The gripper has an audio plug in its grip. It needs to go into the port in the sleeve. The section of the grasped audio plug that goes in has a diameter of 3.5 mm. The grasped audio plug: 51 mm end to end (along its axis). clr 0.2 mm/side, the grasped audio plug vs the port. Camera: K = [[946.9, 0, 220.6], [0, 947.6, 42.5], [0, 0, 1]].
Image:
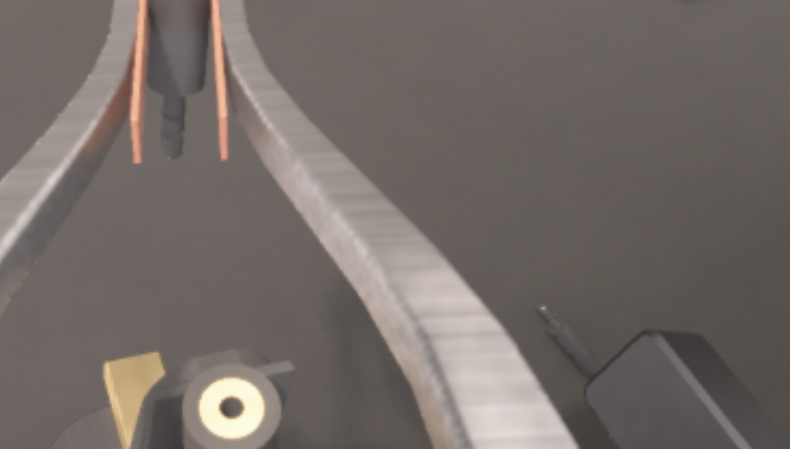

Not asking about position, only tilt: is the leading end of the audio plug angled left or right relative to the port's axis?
left

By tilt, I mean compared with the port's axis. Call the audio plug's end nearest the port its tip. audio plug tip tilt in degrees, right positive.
-4

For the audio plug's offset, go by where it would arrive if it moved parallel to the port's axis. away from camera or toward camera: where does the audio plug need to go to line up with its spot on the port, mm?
toward camera, 31.3 mm

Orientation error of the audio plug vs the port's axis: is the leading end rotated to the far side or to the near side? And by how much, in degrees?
near side, 9 degrees

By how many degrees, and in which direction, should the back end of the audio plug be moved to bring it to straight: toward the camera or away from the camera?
9°, toward the camera

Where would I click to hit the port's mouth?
[231, 407]

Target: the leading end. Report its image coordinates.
[171, 154]

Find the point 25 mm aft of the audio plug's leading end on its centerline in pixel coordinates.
[179, 17]

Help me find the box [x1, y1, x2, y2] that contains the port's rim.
[218, 395, 244, 419]

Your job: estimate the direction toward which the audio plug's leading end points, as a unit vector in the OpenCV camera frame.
[-0.07, 0.86, 0.50]

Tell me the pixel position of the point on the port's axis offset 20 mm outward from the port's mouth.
[232, 327]

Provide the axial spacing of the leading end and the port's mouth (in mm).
21.5 mm

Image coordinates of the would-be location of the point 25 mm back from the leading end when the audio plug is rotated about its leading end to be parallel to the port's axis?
[165, 31]

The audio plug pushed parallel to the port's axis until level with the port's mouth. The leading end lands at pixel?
[175, 242]

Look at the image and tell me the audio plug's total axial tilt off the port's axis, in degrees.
10 degrees
